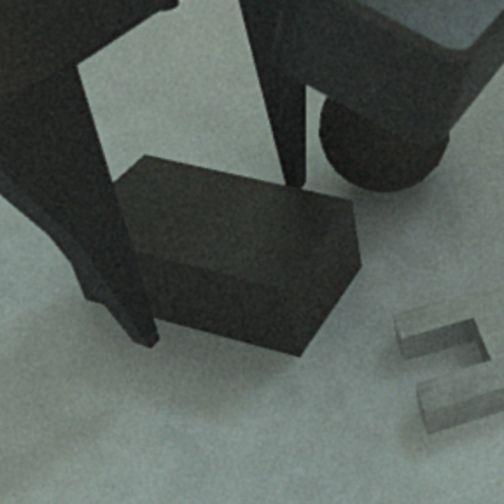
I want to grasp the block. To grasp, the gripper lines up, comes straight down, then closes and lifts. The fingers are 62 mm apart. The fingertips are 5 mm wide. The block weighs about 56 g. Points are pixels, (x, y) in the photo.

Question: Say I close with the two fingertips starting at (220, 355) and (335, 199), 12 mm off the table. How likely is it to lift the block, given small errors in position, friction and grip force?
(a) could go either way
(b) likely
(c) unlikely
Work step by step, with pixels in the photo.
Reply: Way in: clear.
The fingers overlap it by 13 mm from their tips.
Width at the pads: 35 mm
Once gripped, the pads press on it head-on.
Weight: about 56 g
Center of mass: (217, 250), 21 mm horizontally from the middle of where it's gripped
The pads can hold that.
Answer: b
